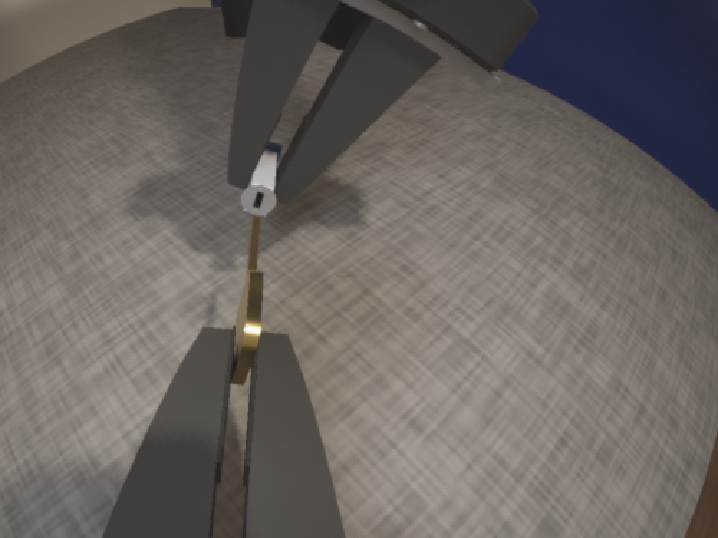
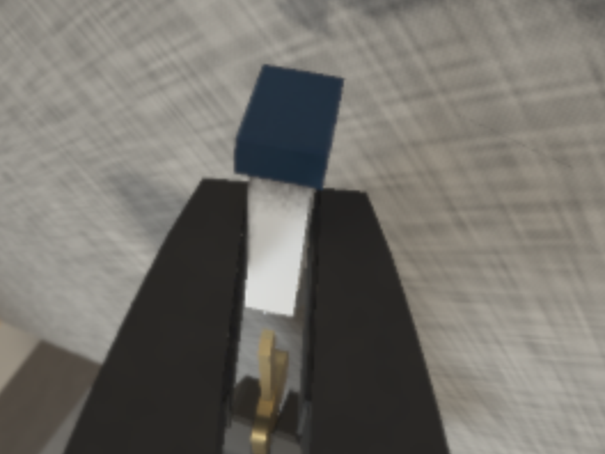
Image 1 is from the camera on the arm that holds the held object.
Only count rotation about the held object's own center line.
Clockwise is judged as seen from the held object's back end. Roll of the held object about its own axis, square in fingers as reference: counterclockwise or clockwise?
Clockwise
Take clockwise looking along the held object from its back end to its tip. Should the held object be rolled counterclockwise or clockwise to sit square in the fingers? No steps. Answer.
Counterclockwise
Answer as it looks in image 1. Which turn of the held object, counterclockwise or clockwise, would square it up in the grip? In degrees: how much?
Counterclockwise, 7°
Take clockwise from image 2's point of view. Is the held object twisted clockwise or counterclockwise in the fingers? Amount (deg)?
Counterclockwise, 7°
